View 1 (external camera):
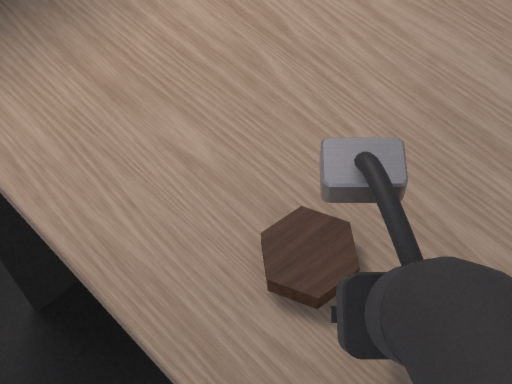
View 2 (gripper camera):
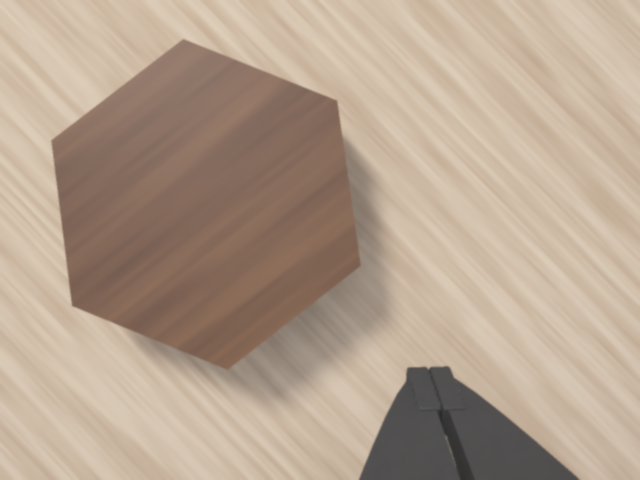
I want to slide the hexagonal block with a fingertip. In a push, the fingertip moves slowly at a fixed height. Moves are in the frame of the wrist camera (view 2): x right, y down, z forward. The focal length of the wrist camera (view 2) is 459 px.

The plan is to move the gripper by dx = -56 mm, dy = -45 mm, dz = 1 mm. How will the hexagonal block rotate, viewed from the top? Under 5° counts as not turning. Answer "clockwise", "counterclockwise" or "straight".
straight

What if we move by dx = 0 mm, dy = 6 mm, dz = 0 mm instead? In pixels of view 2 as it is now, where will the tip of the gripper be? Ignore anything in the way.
[427, 401]

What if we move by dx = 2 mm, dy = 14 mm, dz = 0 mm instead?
[434, 426]
